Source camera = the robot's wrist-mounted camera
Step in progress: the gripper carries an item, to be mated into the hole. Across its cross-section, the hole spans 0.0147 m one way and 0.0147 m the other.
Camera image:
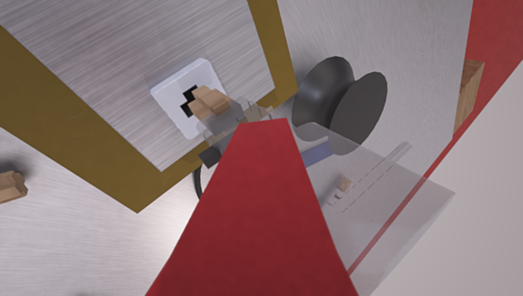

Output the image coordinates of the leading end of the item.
x=204, y=101
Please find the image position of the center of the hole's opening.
x=198, y=102
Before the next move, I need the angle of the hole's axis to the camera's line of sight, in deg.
28
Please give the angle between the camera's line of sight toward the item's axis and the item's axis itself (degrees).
29
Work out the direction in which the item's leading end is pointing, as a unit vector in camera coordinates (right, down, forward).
[-0.57, -0.46, 0.68]
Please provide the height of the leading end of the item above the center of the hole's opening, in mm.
4.7
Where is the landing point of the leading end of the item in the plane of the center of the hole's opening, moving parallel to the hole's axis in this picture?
x=200, y=98
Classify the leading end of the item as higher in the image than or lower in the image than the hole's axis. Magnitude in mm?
1.8 mm higher
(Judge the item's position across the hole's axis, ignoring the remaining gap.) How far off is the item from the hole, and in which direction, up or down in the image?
1.8 mm up
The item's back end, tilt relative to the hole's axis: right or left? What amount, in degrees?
0°
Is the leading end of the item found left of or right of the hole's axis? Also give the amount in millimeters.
1.3 mm right
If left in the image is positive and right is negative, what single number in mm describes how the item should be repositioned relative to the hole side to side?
+1.3 mm
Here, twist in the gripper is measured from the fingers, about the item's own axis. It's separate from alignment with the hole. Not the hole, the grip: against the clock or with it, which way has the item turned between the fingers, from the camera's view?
against
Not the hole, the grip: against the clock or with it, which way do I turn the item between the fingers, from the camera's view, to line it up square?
with
